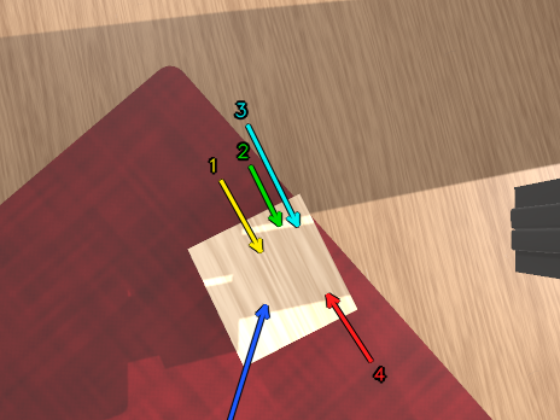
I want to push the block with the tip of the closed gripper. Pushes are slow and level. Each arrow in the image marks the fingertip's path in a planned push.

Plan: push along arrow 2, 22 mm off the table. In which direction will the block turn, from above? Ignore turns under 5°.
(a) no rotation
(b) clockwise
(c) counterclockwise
b
